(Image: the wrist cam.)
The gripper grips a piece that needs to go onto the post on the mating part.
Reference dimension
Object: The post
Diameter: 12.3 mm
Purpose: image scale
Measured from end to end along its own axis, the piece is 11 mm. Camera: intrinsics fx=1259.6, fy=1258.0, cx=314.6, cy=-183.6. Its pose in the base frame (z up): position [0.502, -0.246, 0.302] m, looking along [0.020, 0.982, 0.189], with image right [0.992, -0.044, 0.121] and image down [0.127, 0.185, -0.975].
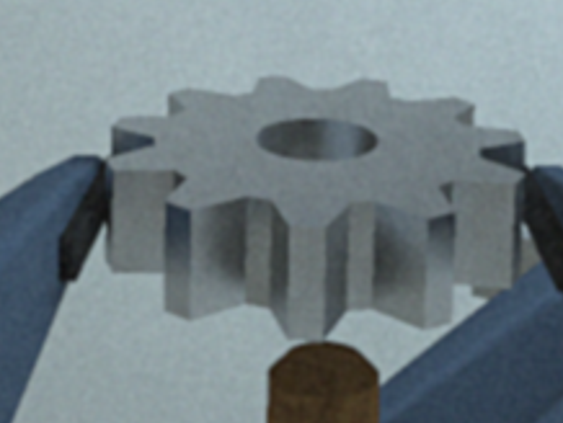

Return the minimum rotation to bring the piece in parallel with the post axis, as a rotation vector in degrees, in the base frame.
[-7, 0, -1]
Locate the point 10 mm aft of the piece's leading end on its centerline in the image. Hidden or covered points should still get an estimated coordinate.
(316, 150)
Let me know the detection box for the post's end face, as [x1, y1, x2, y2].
[286, 340, 361, 371]
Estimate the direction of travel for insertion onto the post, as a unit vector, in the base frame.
[0.11, 0.16, -0.98]
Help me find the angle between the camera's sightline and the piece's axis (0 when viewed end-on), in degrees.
66°
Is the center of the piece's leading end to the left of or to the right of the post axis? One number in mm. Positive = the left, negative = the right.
+1.3
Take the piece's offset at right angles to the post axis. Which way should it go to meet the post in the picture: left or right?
Right
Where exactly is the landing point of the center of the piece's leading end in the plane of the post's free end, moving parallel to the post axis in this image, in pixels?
(312, 329)
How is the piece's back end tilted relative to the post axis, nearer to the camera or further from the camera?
nearer
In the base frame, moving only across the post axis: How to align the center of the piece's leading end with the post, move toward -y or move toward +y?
-y
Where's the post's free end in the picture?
(324, 355)
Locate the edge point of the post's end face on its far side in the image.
(324, 340)
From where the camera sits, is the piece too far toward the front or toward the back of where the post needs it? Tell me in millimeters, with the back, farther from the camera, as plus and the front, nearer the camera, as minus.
+7.3 mm
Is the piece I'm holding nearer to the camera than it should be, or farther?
It's farther than it should be.
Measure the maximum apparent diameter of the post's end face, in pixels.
76 px
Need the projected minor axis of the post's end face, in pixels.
31 px
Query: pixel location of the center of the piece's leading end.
(314, 234)
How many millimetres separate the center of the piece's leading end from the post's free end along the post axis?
10.8 mm
